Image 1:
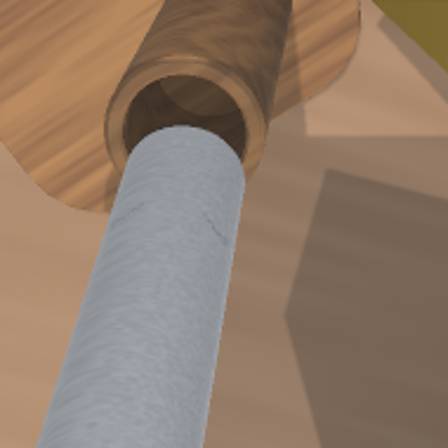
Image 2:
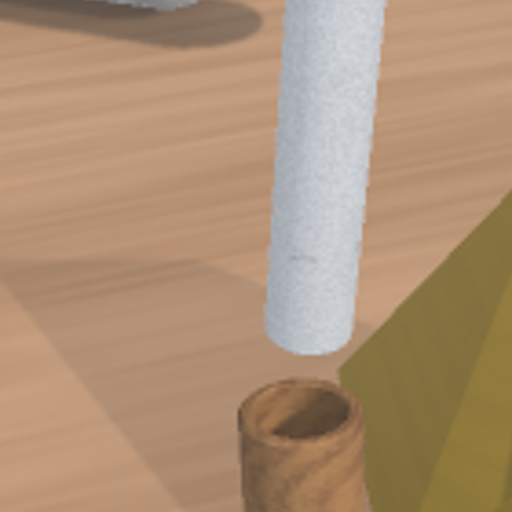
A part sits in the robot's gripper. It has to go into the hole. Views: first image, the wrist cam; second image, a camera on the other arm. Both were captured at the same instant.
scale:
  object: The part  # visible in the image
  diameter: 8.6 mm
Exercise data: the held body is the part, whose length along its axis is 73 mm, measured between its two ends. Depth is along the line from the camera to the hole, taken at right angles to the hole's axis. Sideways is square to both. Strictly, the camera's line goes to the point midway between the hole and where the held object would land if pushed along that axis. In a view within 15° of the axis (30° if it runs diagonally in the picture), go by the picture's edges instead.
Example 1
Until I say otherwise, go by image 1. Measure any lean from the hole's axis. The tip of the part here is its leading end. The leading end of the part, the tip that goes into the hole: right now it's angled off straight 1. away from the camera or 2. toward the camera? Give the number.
2

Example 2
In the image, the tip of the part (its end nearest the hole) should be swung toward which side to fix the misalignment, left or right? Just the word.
right

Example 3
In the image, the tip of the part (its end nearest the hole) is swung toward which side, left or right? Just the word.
left

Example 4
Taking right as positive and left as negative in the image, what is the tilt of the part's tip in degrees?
-2.7°

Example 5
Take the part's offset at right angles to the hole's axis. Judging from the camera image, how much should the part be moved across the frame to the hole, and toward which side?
1.1 mm toward the left

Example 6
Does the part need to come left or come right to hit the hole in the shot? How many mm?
Left, 1.1 mm
